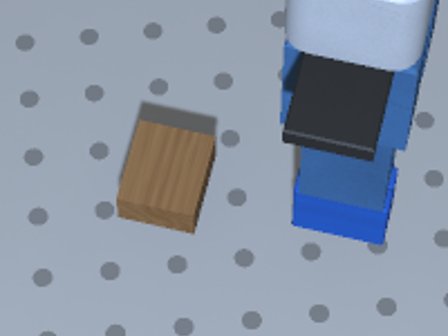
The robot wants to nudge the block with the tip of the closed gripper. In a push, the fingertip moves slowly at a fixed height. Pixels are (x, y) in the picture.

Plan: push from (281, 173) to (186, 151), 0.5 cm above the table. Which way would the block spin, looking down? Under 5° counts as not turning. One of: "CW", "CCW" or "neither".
CCW
